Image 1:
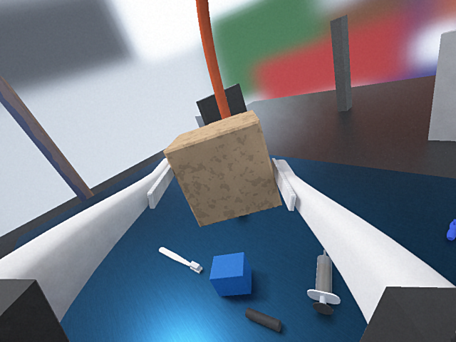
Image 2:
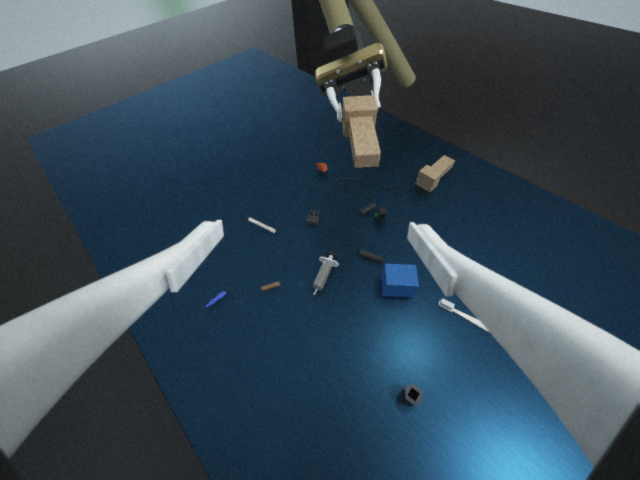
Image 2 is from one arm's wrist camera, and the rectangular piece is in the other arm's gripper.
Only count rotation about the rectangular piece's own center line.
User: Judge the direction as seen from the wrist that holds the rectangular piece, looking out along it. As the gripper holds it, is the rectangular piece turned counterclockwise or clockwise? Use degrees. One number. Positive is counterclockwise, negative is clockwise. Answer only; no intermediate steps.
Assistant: 19
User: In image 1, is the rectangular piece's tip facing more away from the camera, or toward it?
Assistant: away
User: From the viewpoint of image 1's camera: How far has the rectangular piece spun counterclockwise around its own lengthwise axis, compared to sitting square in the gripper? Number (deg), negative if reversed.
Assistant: 19
